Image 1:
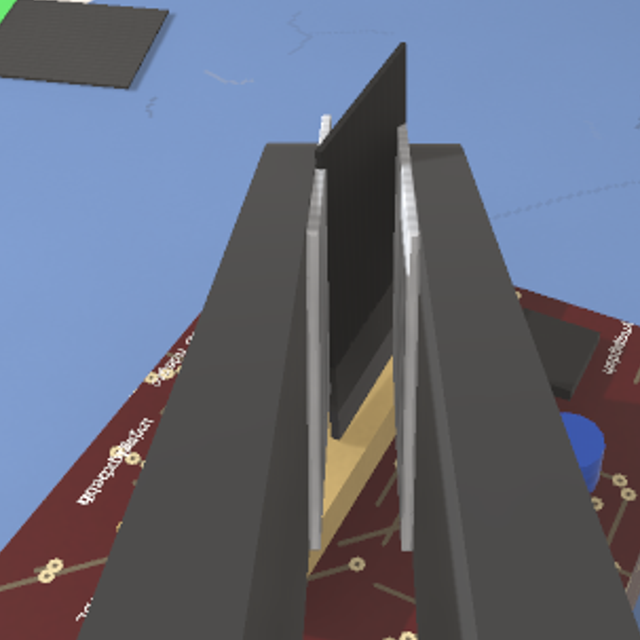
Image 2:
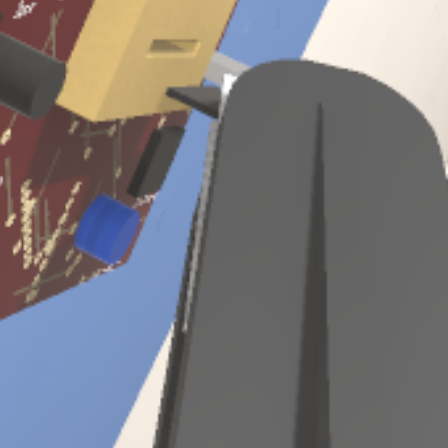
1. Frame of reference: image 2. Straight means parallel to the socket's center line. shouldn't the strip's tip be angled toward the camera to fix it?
yes
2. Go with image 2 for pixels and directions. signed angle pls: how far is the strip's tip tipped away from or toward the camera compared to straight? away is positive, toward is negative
+2°
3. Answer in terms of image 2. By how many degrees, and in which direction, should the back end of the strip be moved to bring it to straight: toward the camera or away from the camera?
2°, away from the camera
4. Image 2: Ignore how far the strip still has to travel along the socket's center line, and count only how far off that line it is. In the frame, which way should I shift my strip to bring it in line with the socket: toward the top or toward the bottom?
top
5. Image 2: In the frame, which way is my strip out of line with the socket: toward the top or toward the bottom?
bottom
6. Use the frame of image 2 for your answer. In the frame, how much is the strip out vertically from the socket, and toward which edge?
3.4 mm, toward the bottom edge
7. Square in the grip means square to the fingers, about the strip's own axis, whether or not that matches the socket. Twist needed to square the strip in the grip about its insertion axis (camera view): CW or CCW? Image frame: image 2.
CCW
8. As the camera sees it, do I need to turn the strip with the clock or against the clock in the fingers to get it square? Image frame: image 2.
against
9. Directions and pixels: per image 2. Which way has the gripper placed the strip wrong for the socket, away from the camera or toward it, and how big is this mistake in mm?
Away from the camera, 10.1 mm.
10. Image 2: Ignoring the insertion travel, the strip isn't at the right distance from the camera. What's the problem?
It's too far from the camera.
